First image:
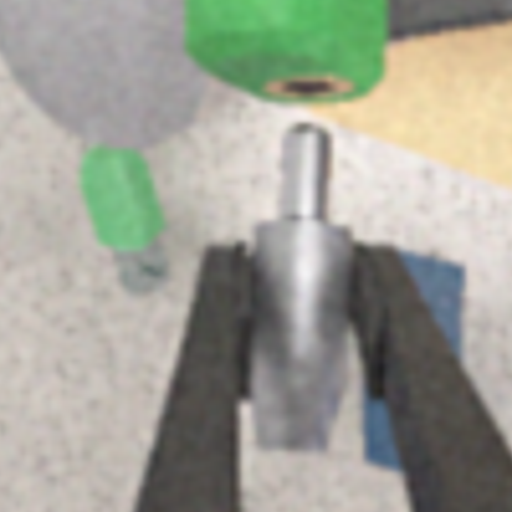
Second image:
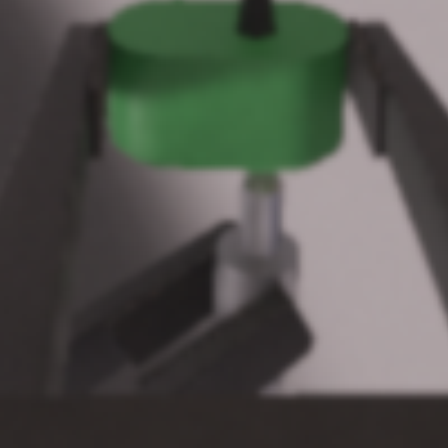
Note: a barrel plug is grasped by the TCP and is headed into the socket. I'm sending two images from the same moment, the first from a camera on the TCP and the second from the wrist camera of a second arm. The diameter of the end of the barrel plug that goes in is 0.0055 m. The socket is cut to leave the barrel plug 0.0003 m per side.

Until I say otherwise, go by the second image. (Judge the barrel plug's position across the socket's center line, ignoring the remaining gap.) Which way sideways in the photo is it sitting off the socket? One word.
right

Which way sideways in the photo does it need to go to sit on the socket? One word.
left
